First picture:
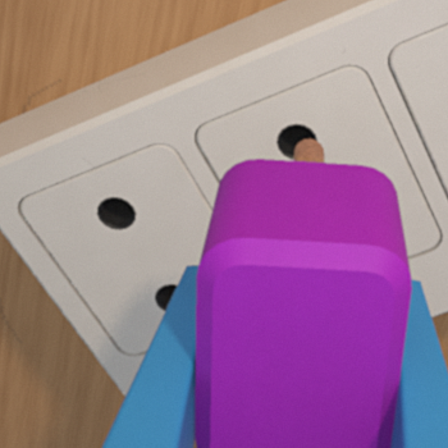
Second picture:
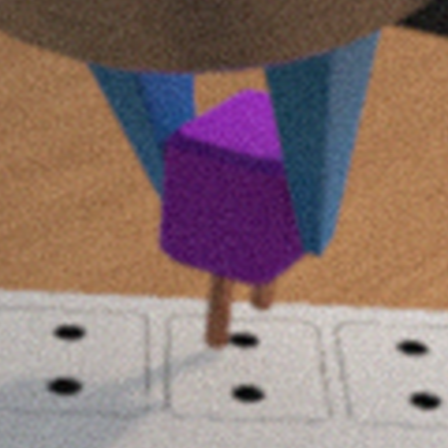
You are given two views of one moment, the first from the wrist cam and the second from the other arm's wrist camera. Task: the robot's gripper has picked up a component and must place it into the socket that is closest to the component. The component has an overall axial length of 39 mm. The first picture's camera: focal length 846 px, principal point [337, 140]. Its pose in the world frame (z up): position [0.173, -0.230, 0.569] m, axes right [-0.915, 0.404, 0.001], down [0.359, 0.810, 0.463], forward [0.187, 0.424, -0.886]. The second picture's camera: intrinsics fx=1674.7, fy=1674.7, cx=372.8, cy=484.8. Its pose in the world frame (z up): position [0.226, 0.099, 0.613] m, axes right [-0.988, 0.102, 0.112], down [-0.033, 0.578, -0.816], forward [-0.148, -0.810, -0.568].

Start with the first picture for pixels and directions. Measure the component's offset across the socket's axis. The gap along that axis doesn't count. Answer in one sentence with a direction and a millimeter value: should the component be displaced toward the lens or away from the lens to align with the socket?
It should be displaced 1.1 mm away from the lens.

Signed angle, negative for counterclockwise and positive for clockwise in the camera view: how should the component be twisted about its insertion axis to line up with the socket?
-28°

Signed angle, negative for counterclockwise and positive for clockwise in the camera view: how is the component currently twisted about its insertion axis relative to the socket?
28°

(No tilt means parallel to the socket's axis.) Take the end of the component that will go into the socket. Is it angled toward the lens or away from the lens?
Away from the lens

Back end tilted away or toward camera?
toward

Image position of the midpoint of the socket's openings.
[322, 190]

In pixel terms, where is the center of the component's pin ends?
[305, 207]

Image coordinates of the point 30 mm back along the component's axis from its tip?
[300, 329]

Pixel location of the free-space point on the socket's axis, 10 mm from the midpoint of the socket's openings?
[321, 224]

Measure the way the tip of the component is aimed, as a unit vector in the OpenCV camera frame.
[-0.01, -0.41, 0.91]

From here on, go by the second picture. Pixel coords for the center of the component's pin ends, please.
[238, 325]

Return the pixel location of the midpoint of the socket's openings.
[245, 366]

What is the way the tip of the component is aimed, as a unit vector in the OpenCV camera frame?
[-0.14, 0.84, 0.52]

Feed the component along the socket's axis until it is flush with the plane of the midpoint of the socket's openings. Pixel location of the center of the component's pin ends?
[236, 360]

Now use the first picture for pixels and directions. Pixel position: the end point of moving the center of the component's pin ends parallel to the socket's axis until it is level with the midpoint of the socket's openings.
[307, 183]
